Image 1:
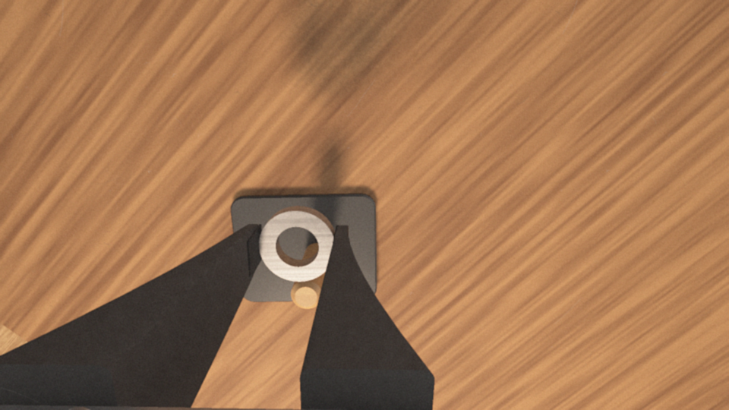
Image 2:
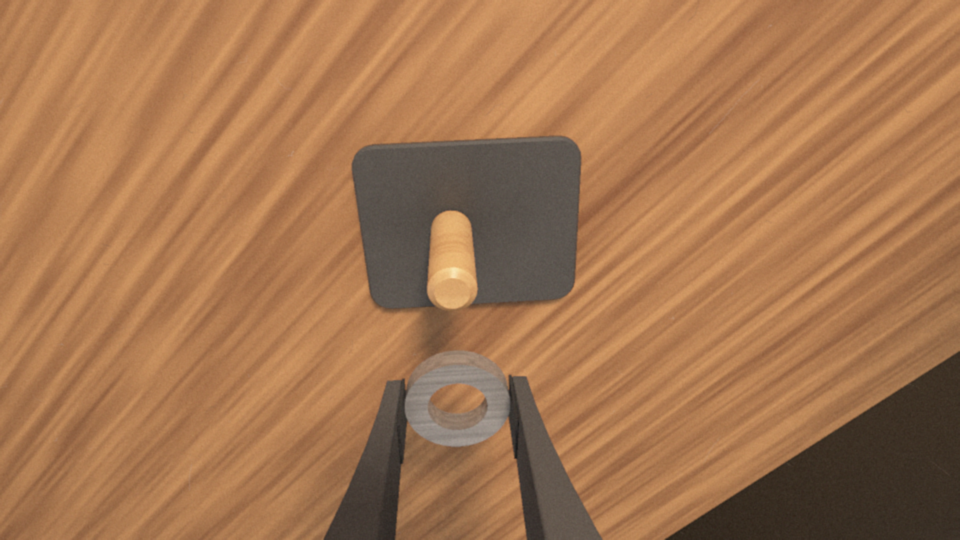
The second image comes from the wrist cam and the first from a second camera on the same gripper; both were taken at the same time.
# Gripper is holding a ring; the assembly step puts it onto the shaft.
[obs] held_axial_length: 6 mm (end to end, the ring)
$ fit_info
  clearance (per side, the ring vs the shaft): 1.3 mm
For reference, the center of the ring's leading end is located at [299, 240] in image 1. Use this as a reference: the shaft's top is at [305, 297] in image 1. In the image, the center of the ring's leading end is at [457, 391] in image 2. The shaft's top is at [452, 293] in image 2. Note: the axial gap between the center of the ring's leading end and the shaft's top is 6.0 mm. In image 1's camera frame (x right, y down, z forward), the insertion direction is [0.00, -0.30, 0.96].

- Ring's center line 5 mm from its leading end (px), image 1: [297, 245]
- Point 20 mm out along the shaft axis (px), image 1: [298, 324]
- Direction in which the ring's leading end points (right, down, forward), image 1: [0.00, -0.30, 0.96]
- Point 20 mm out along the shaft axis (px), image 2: [453, 336]
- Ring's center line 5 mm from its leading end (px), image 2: [457, 403]
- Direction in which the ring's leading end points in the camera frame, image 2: [-0.05, -0.46, 0.89]
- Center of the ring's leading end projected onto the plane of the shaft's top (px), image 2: [457, 377]
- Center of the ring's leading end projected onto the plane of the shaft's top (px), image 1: [302, 234]
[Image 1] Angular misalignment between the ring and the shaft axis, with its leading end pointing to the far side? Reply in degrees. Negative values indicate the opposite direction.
0
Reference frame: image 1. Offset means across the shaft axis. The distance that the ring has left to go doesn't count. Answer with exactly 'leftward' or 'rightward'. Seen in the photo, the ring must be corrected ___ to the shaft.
rightward
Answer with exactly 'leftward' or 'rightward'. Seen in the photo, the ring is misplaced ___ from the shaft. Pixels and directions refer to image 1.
leftward
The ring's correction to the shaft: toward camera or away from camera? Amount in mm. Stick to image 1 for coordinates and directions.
Away from camera, 26.2 mm.
